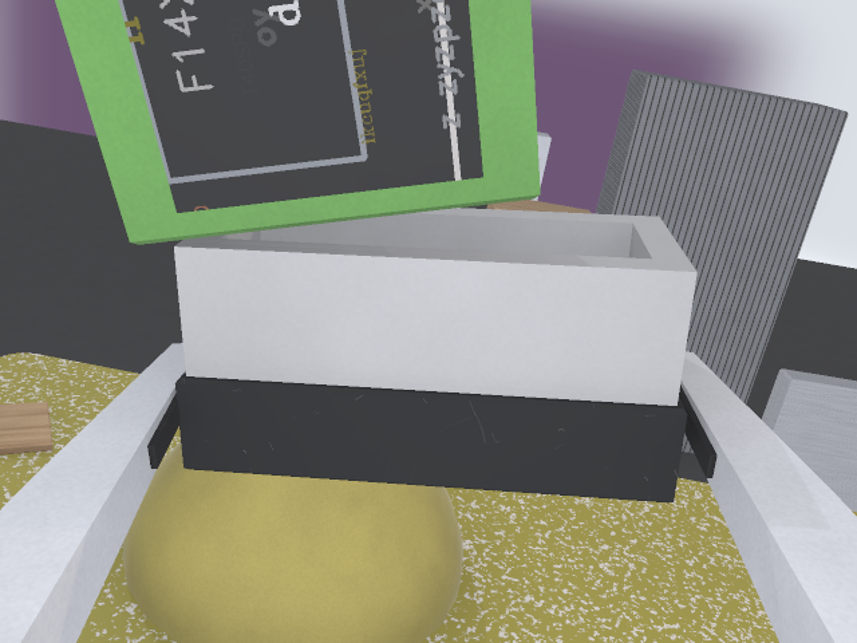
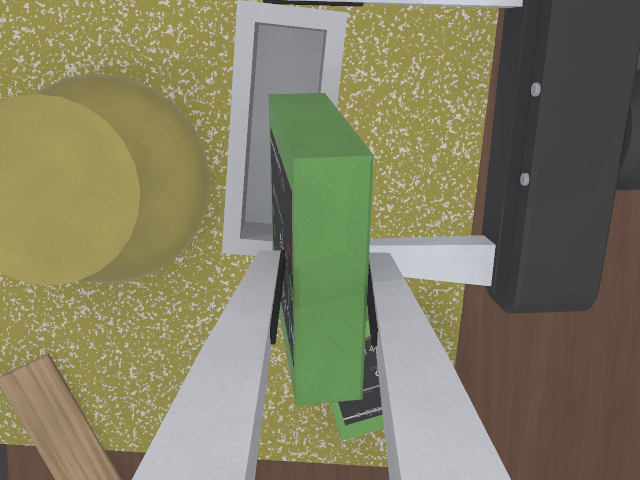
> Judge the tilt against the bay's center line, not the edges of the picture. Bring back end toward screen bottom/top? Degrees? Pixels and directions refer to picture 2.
Toward screen top, 8°

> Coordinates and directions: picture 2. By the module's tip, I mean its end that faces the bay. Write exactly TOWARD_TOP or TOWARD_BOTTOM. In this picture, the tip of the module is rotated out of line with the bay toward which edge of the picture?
TOWARD_TOP

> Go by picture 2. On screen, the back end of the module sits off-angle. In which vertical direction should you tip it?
Up

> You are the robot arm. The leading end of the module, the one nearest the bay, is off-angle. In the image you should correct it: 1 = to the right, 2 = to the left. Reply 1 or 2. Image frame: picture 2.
1

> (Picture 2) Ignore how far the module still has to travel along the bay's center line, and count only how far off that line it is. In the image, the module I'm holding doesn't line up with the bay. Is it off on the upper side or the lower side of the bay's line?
lower

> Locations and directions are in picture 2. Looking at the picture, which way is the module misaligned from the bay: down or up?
Down

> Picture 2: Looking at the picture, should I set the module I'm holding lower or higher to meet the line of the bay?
higher

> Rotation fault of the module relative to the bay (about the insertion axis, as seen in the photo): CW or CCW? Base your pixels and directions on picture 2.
CCW

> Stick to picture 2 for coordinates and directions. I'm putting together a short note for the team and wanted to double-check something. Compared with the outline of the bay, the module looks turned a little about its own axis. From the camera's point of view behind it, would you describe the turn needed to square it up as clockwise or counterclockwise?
Clockwise

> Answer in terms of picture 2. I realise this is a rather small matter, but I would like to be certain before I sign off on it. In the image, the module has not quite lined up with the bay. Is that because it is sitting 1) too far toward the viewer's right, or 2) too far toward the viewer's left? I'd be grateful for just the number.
1
